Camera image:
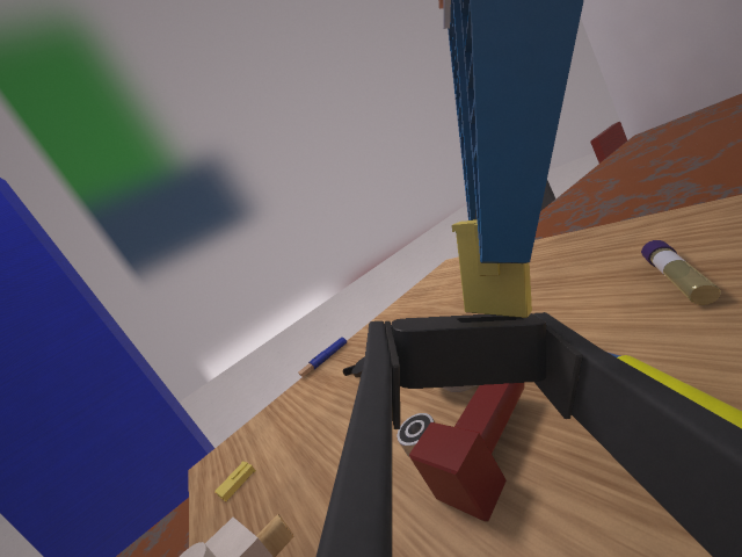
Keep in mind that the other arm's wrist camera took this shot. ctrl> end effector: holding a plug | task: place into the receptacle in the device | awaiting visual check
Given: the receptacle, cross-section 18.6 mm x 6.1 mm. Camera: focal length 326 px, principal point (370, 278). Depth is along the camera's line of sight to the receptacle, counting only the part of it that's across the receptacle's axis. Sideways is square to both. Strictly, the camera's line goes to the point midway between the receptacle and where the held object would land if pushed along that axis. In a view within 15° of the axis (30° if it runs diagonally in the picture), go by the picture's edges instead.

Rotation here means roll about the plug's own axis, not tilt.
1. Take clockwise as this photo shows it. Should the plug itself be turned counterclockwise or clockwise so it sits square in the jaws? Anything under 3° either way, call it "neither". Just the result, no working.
counterclockwise
